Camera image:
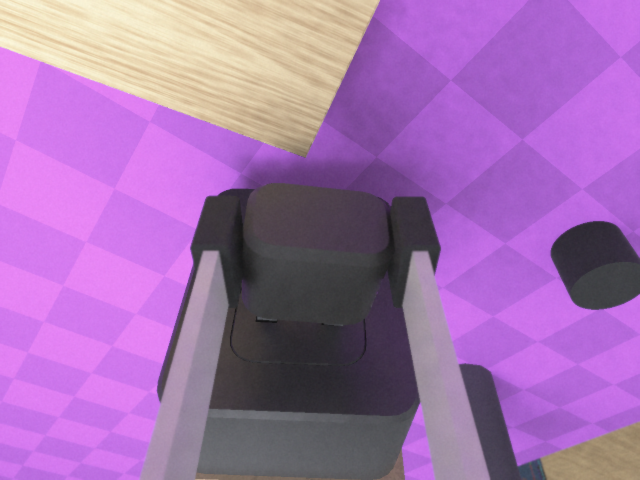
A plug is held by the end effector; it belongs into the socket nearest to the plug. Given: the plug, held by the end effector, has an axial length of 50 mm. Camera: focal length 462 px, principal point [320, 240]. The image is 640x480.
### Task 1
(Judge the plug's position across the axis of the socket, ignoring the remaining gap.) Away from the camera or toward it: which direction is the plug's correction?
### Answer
Away from the camera.

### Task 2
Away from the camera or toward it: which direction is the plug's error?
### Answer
Toward the camera.

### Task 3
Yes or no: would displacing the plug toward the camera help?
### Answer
No

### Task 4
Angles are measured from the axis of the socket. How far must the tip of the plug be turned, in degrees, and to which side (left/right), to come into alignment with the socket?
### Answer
5 degrees, right

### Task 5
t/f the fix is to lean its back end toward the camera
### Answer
false
